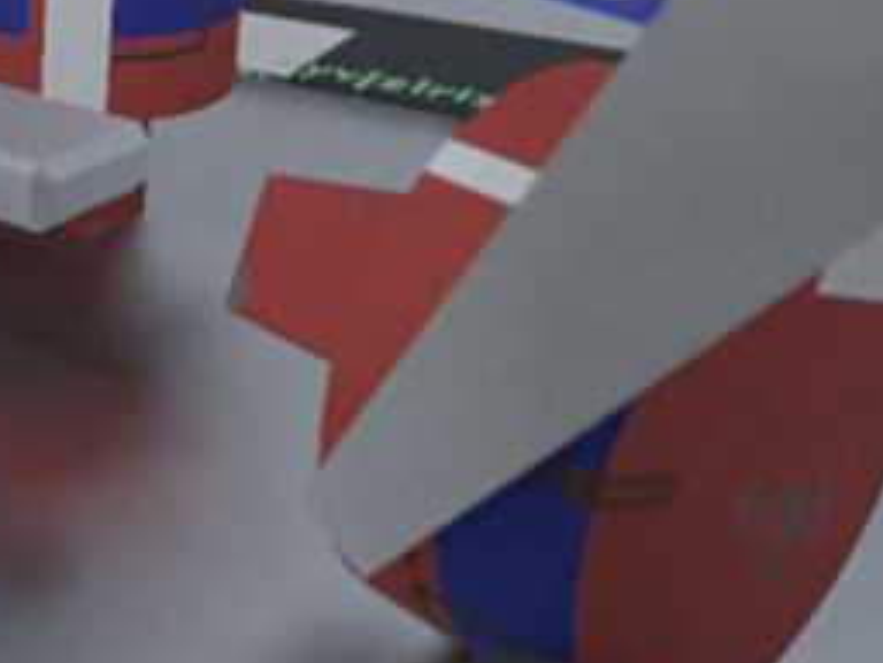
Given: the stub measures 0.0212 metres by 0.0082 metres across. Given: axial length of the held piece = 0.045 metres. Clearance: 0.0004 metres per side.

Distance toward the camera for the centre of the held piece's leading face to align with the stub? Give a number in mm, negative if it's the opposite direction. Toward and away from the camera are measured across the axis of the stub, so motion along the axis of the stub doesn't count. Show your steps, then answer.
Leading end at (326, 249), stub at (103, 180)
Gap along the axis ≈ 27.0 mm
Pushed straight on, it lands at (103, 180)
Its miss has a component of 0.1 px away from the camera
Scale that way ≈ 4.87 px/mm
Offset = 0.1 / 4.87 = 0.0 mm
Final answer: 0.0
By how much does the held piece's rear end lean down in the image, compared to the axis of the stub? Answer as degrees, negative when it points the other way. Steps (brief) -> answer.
Leading end at (326, 249)
30 mm back along its center line: (598, 375)
If it were straight, that would be at (631, 342)
The difference has a component of 40.7 px down in the image
At about 11.38 px/mm, that's 40.7 / 11.38 = 3.6 mm
Its rear end leans asin(3.6 / 30) = 7° that way, so its leading end points up in the image
Final answer: 7
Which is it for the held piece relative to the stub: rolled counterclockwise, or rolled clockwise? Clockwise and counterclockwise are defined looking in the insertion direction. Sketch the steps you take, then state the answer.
Across its leading end, its midline runs from (304, 314) to (348, 183)
Matched to the stub, that would run from (317, 312) to (335, 184)
So it's rolled about 17° clockwise
Final answer: clockwise
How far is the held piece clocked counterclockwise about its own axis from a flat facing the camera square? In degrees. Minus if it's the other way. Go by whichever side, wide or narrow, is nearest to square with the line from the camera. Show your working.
Across its leading end, its midline runs from (304, 314) to (348, 183)
Square to the camera, that would run from (296, 313) to (355, 185)
So it's rolled about 11° counterclockwise
Final answer: 11
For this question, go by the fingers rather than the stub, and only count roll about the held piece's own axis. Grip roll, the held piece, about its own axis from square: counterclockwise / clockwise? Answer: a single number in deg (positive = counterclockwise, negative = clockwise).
-29
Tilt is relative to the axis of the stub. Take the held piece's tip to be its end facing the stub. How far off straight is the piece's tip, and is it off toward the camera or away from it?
9°, away from the camera
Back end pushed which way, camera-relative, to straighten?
Away from the camera.
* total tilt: 11°
